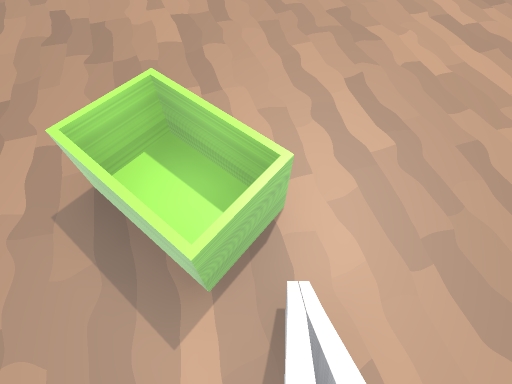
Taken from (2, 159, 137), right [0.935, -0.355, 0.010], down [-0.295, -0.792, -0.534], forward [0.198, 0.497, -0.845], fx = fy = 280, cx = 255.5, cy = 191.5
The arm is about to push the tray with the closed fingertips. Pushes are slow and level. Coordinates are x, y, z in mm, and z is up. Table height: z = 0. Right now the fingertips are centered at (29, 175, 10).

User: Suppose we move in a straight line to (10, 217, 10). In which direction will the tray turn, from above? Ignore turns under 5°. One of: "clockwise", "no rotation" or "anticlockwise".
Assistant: no rotation
